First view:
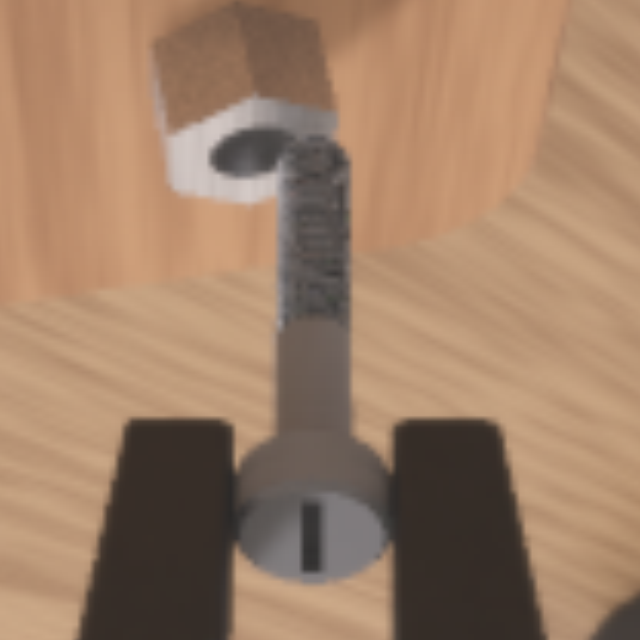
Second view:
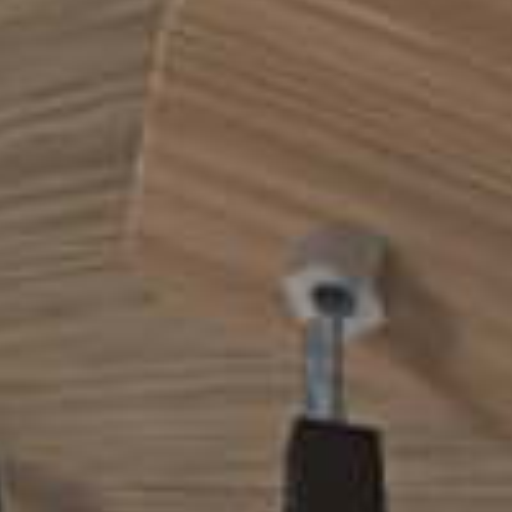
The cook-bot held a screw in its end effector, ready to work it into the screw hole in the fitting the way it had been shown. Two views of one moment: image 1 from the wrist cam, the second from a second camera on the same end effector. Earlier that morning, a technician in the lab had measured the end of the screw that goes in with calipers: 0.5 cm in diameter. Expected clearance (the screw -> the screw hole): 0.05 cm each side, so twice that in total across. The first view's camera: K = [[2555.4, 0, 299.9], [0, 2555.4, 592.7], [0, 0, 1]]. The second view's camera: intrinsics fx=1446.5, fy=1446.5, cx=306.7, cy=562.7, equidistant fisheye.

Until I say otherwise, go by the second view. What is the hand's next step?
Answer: Tilt the screw's back end 15° left and 12° farther from the camera, pivoting on its tip. Move the screw 4 mm closer to the camera. Then slide it straight in.
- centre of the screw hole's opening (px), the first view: (253, 152)
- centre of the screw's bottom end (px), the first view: (314, 161)
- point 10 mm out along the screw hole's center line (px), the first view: (281, 279)
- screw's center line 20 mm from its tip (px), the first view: (313, 376)
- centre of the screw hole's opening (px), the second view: (333, 301)
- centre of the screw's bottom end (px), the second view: (323, 328)
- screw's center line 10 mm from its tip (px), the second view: (323, 385)
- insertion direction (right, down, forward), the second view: [0.31, -0.81, 0.49]
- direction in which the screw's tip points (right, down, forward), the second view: [0.01, -0.78, 0.63]
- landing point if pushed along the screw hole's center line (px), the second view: (326, 320)
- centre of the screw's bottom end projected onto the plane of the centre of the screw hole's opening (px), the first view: (310, 144)
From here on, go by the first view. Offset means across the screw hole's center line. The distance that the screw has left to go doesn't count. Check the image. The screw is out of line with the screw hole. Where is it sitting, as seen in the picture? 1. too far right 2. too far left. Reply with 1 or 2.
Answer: 1
